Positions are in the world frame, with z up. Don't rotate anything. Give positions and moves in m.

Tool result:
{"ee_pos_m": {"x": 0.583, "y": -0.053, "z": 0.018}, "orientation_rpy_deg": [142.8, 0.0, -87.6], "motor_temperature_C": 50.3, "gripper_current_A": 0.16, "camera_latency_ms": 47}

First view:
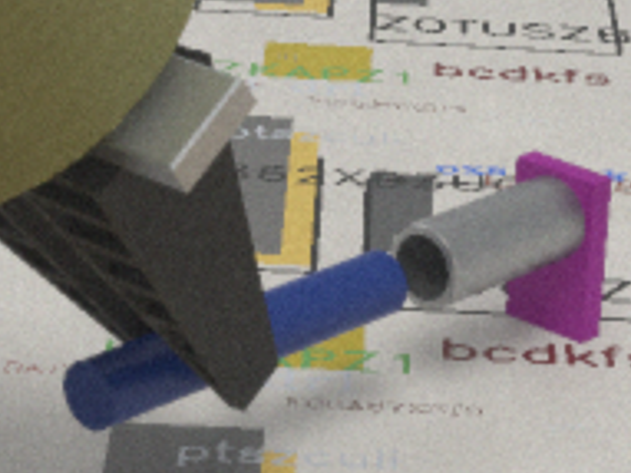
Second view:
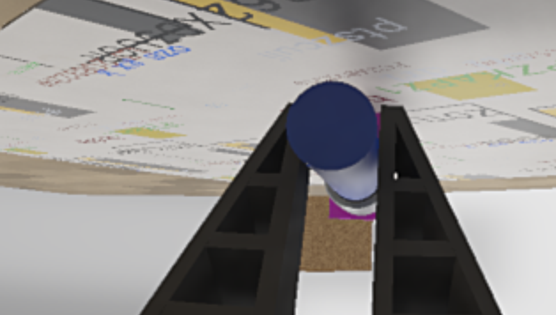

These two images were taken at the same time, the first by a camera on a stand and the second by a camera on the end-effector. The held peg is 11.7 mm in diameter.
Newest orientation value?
[142.8, 0.0, -87.6]
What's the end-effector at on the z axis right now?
0.018
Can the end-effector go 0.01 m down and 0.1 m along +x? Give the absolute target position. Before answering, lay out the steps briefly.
Now at {"x": 0.583, "y": -0.053, "z": 0.018}
Move by {"x": 0.100, "y": 0.000, "z": -0.010}
x: 0.583 + 0.100 = 0.683
y: -0.053 + 0.000 = -0.053
z: 0.018 - 0.010 = 0.008
Answer: {"x": 0.683, "y": -0.053, "z": 0.008}
